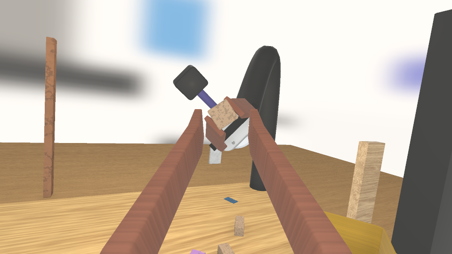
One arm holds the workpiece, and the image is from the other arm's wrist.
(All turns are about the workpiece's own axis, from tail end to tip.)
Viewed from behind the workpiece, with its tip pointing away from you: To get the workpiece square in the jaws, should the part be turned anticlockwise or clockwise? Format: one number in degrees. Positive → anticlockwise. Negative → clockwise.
-11.1
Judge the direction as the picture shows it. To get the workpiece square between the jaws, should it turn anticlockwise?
yes
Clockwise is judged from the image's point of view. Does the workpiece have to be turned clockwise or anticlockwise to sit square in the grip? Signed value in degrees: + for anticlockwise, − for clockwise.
+11.1
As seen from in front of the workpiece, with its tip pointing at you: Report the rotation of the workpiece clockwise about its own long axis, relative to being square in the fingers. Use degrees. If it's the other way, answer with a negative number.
+11.1
